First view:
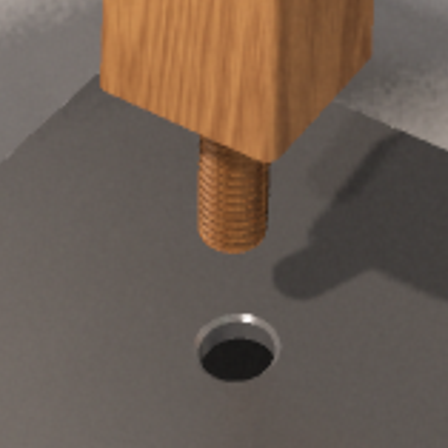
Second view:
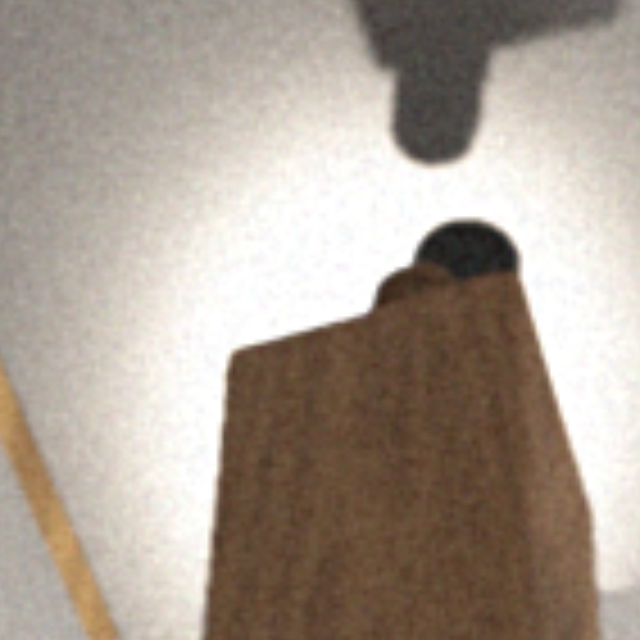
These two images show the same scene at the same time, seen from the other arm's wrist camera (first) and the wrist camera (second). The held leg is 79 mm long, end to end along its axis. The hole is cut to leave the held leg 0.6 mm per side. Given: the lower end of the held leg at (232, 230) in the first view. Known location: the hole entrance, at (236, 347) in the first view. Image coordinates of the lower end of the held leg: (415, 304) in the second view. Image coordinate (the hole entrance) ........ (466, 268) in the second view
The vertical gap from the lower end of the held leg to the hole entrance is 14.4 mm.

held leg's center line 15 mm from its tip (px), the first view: (235, 132)
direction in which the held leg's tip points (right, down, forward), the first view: [-0.03, 0.62, 0.79]
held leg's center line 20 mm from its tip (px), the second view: (414, 417)
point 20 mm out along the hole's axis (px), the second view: (461, 382)
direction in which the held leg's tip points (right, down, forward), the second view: [-0.01, -0.48, 0.88]
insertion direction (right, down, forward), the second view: [0.03, -0.55, 0.84]
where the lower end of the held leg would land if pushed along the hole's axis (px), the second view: (422, 227)
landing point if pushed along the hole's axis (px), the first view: (239, 312)

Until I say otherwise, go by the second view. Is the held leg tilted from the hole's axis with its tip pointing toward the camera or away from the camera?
away

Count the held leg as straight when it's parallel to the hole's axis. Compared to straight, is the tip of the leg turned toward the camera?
No

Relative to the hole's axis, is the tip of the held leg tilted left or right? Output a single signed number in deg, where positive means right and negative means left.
-2

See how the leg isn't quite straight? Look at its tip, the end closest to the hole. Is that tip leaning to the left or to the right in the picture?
Left

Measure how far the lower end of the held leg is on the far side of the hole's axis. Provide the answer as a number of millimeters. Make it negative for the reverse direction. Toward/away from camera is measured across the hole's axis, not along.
-3.8

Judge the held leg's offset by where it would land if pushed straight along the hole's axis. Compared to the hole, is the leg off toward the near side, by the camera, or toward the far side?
Toward the near side, 3.8 mm.
